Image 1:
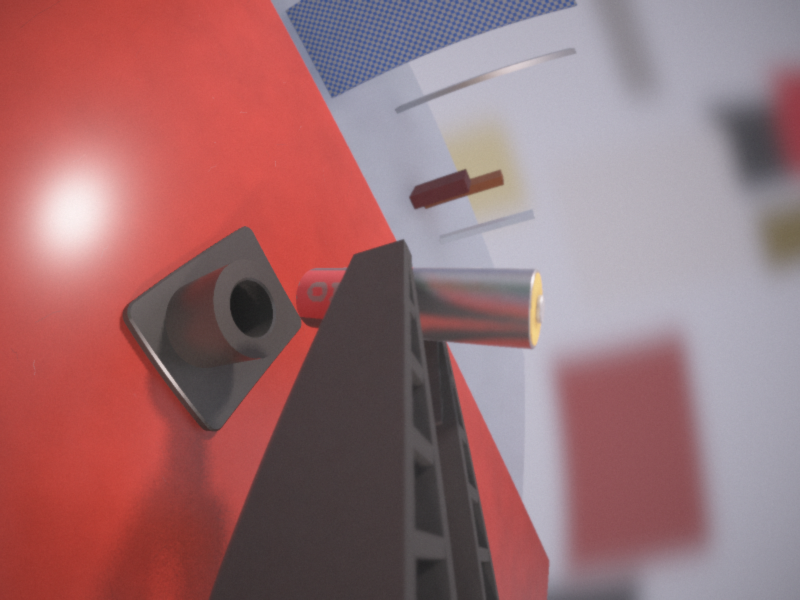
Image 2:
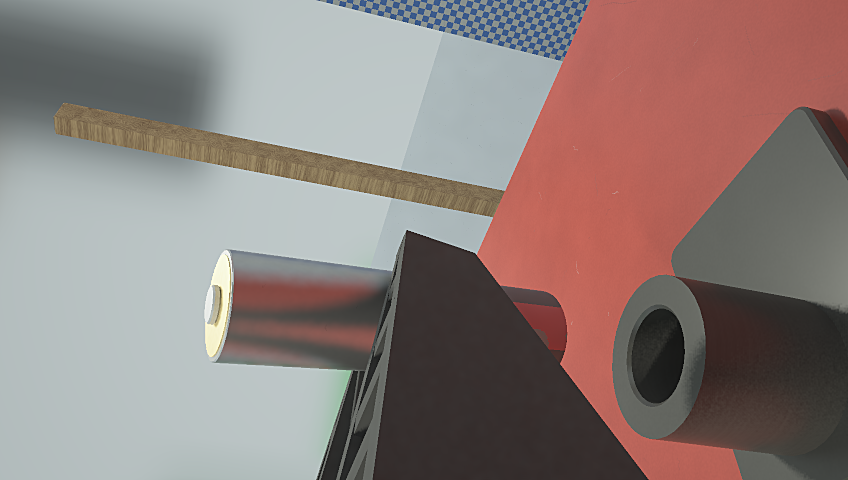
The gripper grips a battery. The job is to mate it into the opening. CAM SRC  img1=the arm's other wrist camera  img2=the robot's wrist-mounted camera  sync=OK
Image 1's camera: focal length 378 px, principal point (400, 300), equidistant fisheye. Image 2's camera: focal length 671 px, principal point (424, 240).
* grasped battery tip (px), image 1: (316, 298)
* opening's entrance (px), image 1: (253, 308)
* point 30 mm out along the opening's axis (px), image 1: (319, 288)
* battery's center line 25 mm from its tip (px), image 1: (385, 301)
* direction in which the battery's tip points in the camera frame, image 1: [-0.87, -0.04, 0.49]
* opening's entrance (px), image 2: (653, 354)
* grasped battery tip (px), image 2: (539, 335)
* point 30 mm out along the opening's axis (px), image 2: (525, 335)
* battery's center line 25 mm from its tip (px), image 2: (433, 325)
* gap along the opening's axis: 28 mm
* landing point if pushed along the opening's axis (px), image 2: (660, 354)
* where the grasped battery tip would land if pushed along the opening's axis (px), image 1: (255, 315)
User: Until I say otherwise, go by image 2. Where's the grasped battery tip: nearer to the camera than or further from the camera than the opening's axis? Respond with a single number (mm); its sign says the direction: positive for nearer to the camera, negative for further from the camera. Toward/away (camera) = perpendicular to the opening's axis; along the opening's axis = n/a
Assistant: 3
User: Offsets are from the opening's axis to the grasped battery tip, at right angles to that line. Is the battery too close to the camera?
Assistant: Yes.
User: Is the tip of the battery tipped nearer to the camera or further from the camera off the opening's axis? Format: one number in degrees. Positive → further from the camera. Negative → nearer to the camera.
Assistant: 15
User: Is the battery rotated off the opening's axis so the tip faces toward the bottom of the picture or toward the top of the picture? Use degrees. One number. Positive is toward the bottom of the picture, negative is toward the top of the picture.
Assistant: -3
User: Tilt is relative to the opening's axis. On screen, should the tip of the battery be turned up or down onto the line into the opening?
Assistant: down
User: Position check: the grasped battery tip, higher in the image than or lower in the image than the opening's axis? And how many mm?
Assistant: 0 mm
